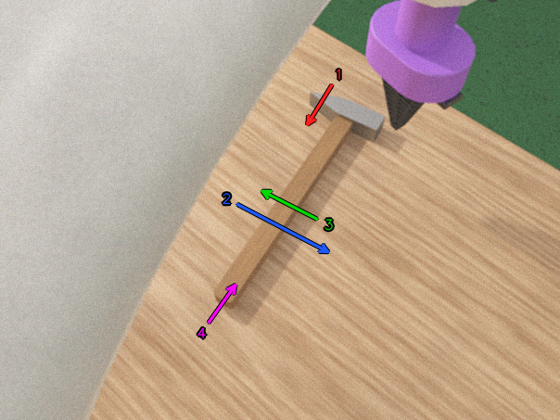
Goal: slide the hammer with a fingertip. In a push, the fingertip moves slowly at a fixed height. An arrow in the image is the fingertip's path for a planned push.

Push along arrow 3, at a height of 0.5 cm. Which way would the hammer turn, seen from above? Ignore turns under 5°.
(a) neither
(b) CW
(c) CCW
b
